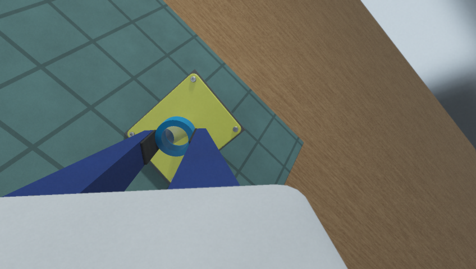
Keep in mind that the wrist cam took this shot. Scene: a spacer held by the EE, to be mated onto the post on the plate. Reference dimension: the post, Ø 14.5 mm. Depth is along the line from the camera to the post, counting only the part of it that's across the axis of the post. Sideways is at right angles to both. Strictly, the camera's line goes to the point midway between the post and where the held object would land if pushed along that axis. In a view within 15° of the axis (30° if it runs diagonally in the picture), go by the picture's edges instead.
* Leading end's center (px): (178, 133)
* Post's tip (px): (164, 137)
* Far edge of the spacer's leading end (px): (162, 141)
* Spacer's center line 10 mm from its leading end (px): (174, 138)
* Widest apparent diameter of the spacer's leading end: 38 px
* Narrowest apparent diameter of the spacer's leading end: 34 px
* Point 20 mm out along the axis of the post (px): (151, 143)
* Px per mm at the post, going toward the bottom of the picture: 1.4
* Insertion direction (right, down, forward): [0.04, -0.17, 0.98]
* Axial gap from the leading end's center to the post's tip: 4.9 mm
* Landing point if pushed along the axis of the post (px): (180, 132)

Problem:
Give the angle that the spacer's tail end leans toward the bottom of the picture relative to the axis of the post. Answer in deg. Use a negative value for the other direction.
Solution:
11

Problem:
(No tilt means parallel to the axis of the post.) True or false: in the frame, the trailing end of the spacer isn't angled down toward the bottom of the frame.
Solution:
False

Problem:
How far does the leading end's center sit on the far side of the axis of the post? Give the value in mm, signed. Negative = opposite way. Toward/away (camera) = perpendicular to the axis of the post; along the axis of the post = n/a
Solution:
-12.7

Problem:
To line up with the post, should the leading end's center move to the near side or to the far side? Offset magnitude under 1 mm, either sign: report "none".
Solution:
Far side
